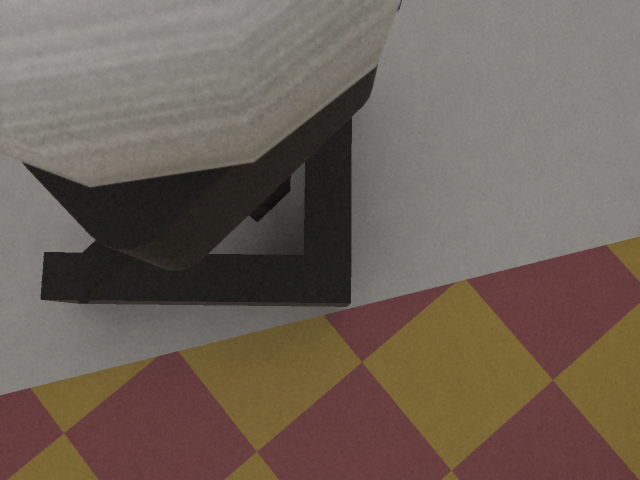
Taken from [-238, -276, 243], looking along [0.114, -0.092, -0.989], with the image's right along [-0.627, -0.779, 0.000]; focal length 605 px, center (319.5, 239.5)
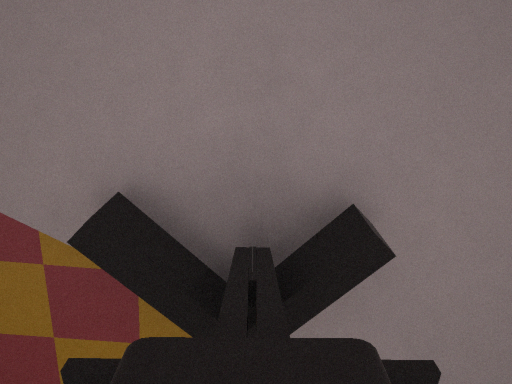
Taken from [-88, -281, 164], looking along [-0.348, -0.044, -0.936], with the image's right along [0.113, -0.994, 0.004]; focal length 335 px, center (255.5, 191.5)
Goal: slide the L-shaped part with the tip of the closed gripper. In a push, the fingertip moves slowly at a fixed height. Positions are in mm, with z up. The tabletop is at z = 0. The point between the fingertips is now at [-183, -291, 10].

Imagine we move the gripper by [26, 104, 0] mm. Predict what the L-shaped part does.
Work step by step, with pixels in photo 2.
The push goes from [252, 258] to [46, 191].
In photo 2, it goes mostly left.
The center of mass is at [235, 280]. Projected to the push's height, it's at [236, 273].
The push's line passes above the center of mass.
Pushing left, above the center of mass, turns it counterclockwise.
Answer: It slides, and turns counterclockwise by about 10° (seen from above).

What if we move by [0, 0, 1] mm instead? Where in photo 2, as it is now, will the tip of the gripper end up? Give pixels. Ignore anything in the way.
[251, 259]
